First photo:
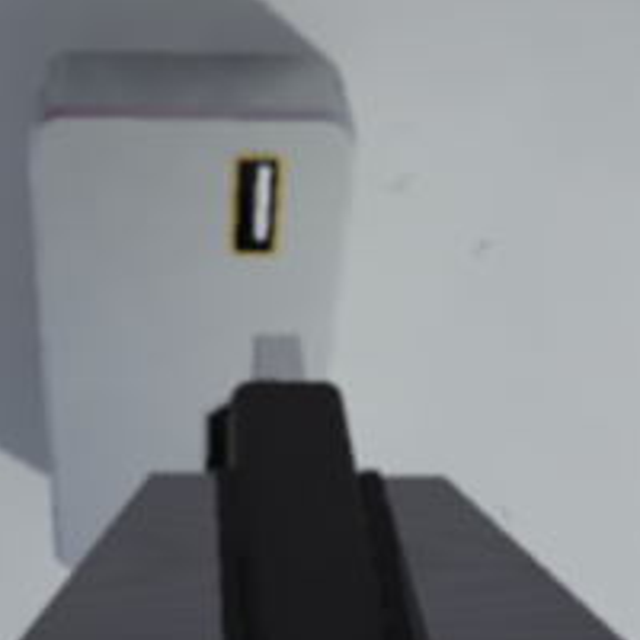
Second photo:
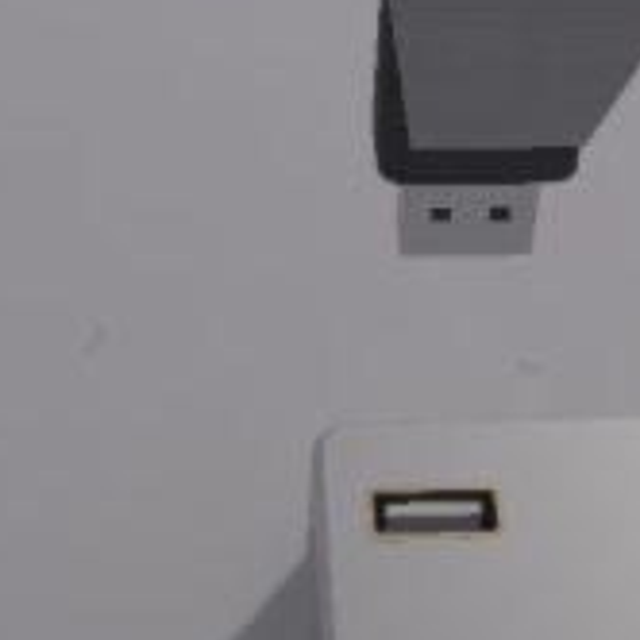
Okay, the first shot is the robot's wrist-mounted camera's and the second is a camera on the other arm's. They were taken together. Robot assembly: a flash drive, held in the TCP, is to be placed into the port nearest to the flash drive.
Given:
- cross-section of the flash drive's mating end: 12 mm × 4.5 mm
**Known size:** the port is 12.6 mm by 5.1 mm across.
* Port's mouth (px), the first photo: (255, 206)
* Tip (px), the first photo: (273, 385)
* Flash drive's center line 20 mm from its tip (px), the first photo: (287, 511)
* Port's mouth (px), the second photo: (435, 511)
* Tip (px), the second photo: (463, 239)
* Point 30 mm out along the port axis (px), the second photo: (455, 320)
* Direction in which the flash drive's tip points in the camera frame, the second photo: [-0.04, 0.78, 0.63]
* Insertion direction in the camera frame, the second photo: [-0.04, 0.77, 0.64]
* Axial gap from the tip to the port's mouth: 41 mm
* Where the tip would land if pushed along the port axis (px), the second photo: (433, 511)
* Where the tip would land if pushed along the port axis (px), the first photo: (255, 205)
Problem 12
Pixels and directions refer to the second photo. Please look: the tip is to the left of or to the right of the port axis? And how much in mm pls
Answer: 0 mm
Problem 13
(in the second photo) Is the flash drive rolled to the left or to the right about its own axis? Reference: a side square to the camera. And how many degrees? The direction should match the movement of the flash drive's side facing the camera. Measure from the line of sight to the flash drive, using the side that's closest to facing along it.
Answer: 10° right
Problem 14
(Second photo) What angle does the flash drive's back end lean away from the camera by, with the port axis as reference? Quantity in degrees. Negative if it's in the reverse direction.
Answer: 1
